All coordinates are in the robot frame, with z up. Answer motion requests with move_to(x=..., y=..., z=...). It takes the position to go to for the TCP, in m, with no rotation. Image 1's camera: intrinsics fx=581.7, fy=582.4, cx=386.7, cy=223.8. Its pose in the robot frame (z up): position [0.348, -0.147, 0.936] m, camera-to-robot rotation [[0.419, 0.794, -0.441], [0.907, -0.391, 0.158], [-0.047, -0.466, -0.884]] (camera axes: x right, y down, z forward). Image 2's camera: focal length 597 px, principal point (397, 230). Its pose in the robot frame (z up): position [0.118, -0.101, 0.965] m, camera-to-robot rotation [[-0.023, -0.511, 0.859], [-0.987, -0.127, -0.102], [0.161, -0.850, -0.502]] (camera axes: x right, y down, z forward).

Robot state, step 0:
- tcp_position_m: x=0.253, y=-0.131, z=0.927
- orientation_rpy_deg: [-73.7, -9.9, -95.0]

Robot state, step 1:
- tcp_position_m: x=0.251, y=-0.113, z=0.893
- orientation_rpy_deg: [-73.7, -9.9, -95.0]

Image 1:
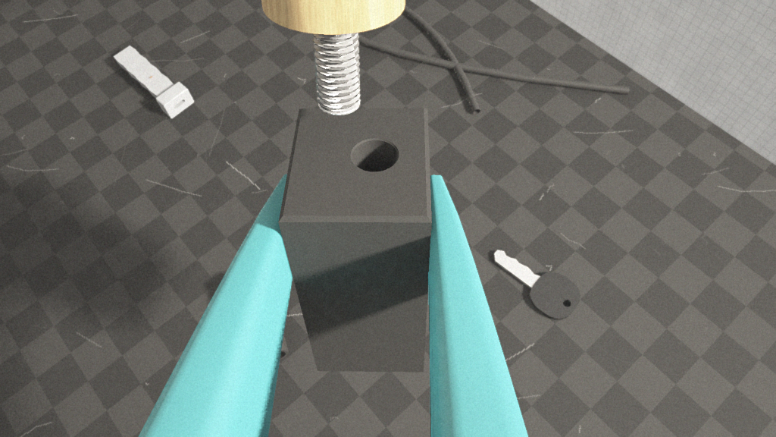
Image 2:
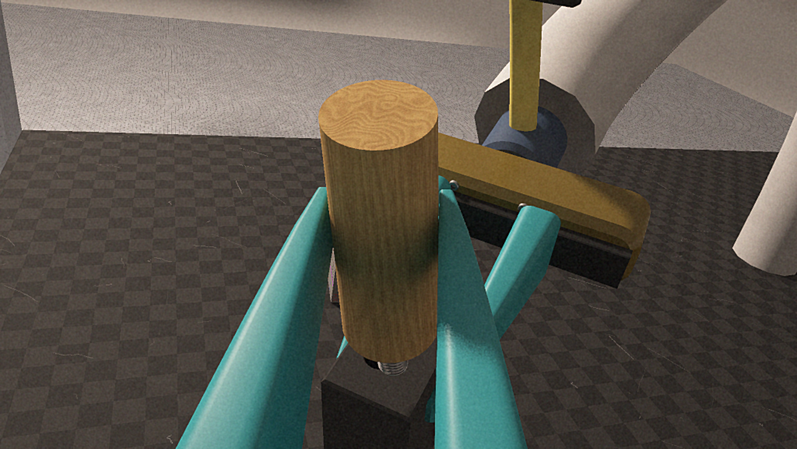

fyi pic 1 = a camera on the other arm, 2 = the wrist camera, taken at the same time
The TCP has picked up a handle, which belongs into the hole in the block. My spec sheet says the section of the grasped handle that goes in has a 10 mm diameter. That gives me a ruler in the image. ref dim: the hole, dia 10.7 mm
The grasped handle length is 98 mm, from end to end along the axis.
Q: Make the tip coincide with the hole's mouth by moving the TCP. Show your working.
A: Now at x=0.251, y=-0.113, z=0.893
Move by x=0.011, y=0.003, z=-0.008
x: 0.251 + 0.011 = 0.262
y: -0.113 + 0.003 = -0.110
z: 0.893 - 0.008 = 0.885
Answer: move_to(x=0.262, y=-0.110, z=0.885)
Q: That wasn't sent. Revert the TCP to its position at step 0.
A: move_to(x=0.253, y=-0.131, z=0.927)
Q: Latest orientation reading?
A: [-73.7, -9.9, -95.0]
